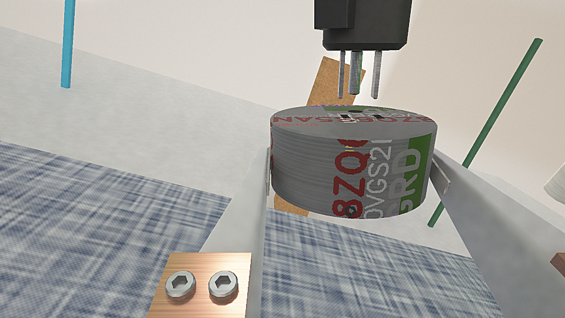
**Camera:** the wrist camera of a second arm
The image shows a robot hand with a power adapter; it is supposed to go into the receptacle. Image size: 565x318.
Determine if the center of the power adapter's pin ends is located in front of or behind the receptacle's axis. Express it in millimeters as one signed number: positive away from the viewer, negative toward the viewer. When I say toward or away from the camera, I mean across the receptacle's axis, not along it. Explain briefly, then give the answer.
Tip at (355, 96), receptacle at (358, 114)
Gap along the axis ≈ 6.9 mm
Pushed straight in, it lands at (354, 113)
Its miss has a component of 0.6 px away from the viewer
Scale that way ≈ 0.46 px/mm
Offset = 0.6 / 0.46 = 1.3 mm
So: +1.3
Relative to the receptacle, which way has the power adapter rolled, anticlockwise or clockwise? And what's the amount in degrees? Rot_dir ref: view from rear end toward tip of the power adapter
7° clockwise
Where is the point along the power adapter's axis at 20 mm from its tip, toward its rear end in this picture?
(359, 42)
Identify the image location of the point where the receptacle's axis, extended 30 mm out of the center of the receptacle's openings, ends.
(365, 32)
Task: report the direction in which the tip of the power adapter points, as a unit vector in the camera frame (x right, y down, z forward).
[0.00, 0.94, 0.33]
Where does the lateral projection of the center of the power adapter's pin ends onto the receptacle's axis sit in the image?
(360, 96)
